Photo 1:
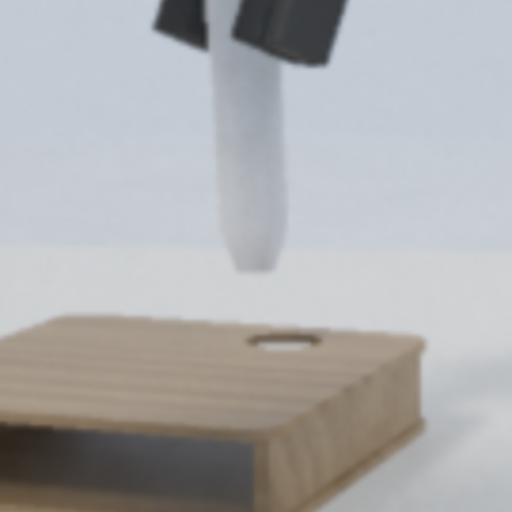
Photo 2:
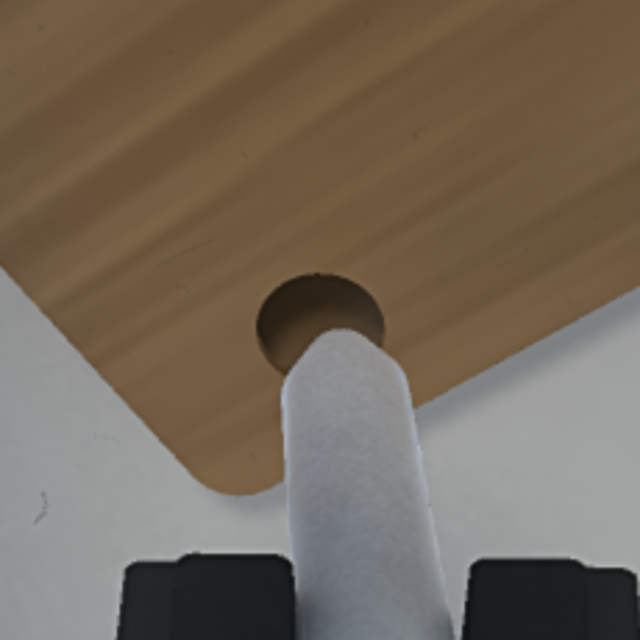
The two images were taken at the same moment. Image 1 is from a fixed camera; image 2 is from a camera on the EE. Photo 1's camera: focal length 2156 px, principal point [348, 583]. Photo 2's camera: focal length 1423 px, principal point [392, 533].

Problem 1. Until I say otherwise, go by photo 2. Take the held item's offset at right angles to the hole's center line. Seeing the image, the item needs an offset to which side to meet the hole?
The left
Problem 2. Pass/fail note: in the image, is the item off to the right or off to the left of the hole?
Off to the right
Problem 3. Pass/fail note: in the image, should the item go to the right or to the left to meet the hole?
To the left
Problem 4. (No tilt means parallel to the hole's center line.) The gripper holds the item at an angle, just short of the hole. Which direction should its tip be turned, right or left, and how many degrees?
Right, 4.0 degrees
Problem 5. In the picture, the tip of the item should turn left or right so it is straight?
right
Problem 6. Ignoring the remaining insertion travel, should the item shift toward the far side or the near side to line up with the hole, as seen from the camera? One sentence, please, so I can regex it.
It should shift toward the far side.
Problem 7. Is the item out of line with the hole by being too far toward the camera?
Yes
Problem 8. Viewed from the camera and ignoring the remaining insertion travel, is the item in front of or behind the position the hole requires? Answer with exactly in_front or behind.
in_front
